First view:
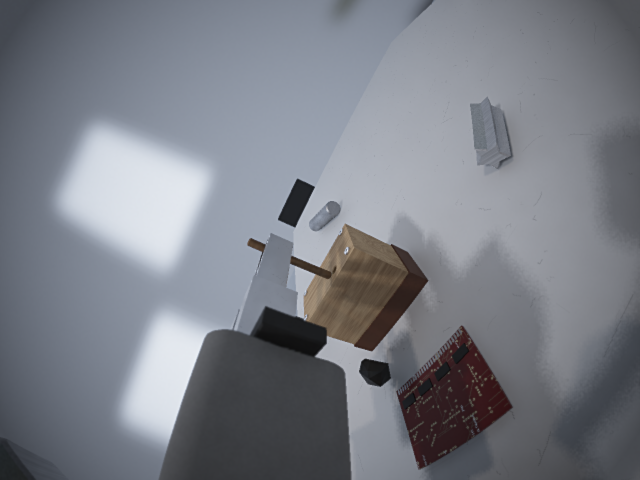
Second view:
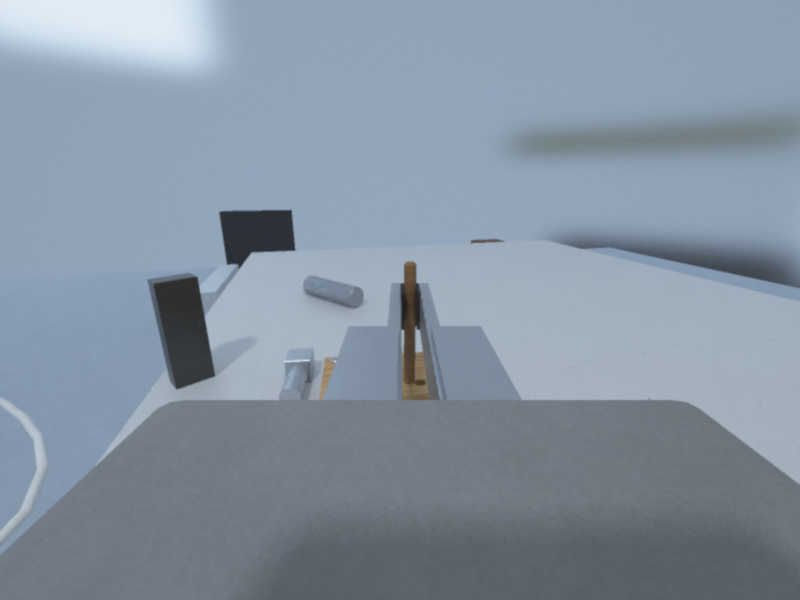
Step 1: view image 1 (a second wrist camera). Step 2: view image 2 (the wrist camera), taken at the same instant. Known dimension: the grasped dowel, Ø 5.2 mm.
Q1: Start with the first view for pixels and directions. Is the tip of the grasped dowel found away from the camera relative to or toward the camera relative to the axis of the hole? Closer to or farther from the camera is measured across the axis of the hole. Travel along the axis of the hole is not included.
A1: away
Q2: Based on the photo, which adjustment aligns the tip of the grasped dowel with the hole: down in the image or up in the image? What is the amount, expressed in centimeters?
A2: 0.5 cm up
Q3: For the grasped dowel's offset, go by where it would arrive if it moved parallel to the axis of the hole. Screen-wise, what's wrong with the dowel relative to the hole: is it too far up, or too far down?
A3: It's too far down on the screen.
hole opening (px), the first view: (334, 269)
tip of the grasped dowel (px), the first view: (330, 276)
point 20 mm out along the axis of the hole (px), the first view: (305, 257)
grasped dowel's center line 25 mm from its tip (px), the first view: (294, 261)
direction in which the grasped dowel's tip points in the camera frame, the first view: [0.89, 0.40, 0.23]
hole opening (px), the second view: (420, 381)
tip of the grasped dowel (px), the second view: (409, 382)
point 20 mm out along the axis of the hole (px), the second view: (421, 342)
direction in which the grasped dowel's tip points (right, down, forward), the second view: [0.00, 0.95, 0.31]
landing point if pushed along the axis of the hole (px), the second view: (409, 382)
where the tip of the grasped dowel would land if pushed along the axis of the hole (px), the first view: (330, 276)
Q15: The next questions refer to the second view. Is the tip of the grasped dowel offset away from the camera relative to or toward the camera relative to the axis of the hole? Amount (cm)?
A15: 0.1 cm toward
